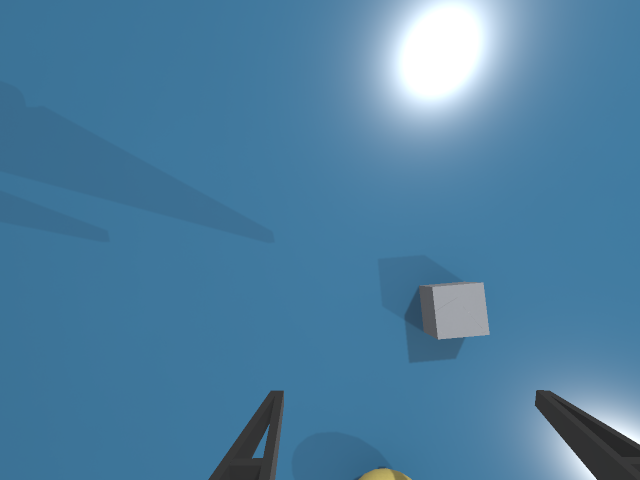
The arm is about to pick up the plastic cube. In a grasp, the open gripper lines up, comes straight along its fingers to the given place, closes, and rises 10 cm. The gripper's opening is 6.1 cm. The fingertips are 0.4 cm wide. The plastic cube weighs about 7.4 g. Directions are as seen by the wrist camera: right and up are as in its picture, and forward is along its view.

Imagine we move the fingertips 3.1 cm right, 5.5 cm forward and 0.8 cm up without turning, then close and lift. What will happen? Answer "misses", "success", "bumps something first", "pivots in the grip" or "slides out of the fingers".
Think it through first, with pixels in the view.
Open fingertips: (378, 319) and (539, 320)
Their height above the table: 2.4 cm
Way in: clear.
Between the pads: nothing. They close 0.4 cm short of it.
Answer: misses

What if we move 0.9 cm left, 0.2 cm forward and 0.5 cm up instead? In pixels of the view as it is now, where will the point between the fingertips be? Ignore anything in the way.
(373, 374)

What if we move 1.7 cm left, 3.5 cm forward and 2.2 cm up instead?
(333, 290)

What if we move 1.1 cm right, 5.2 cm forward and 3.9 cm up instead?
(407, 236)
